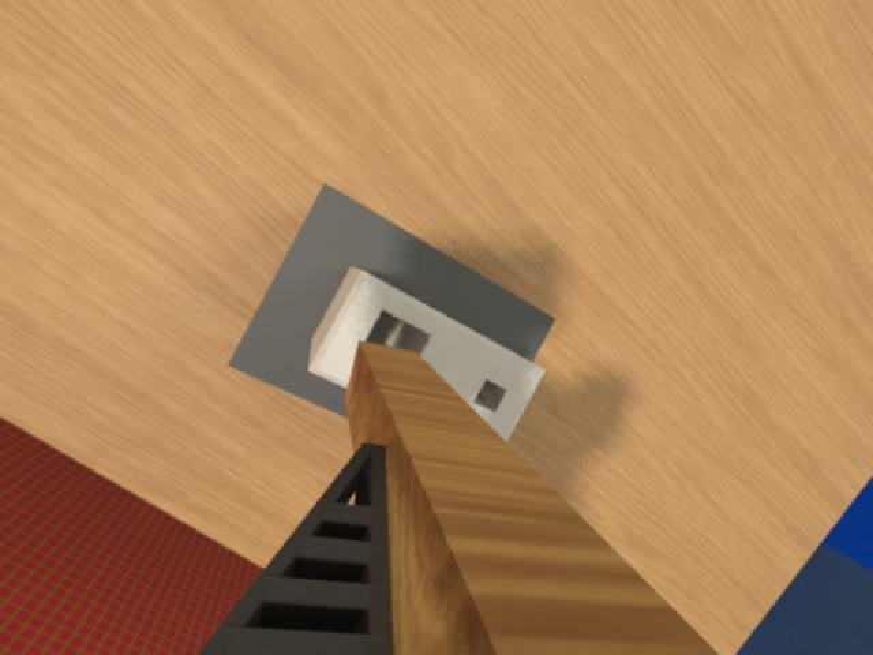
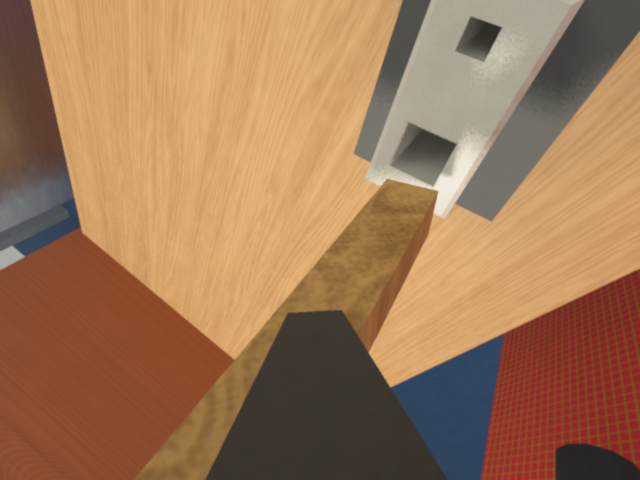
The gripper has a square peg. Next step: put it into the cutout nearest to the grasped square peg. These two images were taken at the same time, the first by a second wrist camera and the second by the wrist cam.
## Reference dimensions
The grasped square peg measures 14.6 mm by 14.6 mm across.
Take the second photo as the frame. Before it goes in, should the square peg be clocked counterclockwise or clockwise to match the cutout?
clockwise
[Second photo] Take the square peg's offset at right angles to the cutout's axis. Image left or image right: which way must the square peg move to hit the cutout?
Image left
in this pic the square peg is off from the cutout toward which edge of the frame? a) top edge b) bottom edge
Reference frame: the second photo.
b
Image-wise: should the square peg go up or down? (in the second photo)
Up
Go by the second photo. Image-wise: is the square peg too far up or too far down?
Too far down
